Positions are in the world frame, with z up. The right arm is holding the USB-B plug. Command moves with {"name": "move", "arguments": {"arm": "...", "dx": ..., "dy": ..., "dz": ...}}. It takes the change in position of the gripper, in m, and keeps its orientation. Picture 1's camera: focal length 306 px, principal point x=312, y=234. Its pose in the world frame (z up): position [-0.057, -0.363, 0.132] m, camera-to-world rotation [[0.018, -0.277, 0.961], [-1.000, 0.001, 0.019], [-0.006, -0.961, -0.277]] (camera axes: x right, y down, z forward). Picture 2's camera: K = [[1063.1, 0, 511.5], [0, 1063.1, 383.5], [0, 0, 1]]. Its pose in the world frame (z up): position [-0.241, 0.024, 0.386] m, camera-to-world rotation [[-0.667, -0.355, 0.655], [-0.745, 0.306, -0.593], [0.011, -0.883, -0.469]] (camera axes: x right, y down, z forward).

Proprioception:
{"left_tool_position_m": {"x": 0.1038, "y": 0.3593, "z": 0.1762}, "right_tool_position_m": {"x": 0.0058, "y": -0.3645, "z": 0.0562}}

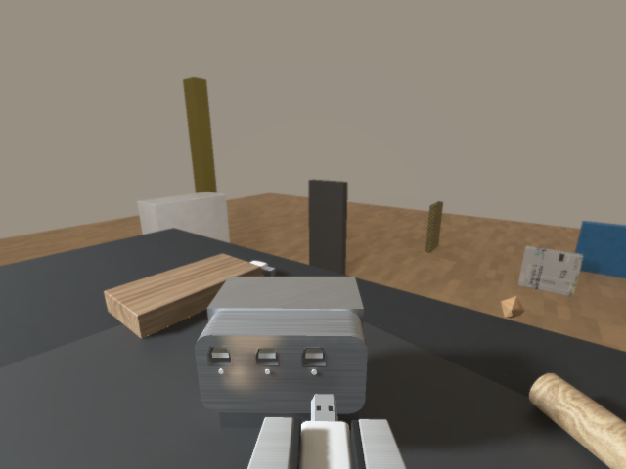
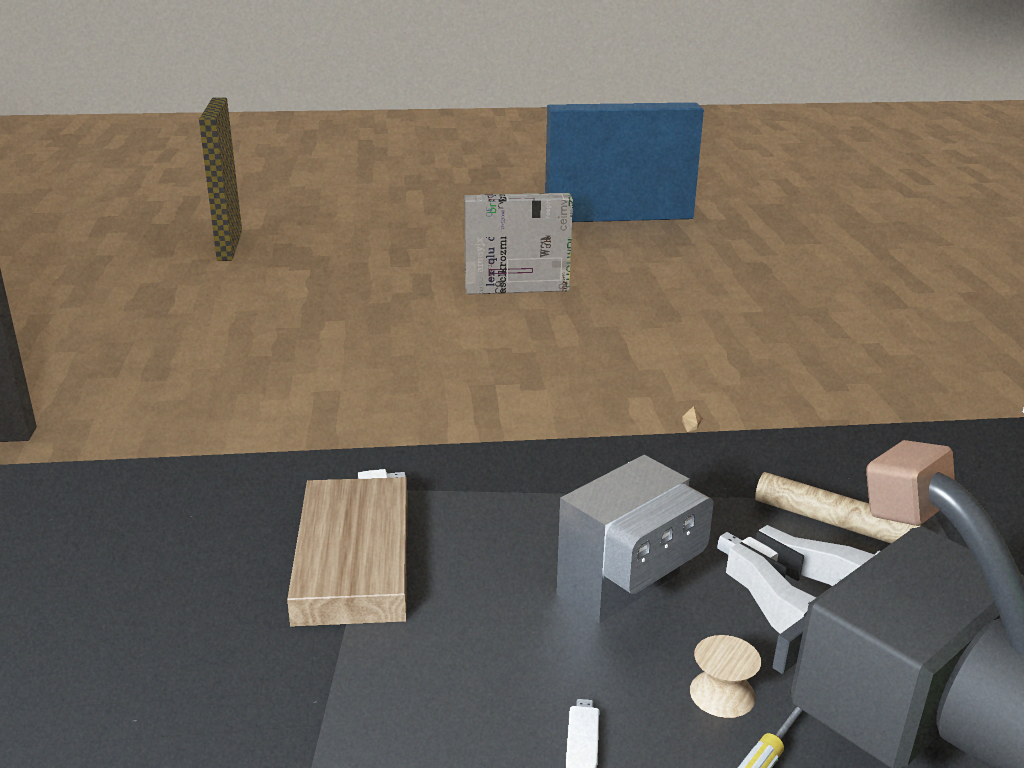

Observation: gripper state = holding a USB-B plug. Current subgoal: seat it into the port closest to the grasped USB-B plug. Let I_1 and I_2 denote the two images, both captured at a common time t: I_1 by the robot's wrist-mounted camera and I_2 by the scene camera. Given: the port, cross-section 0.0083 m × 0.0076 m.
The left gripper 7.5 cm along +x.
{"name": "move", "arguments": {"arm": "left", "dx": 0.0750, "dy": 0.0000, "dz": 0.0000}}
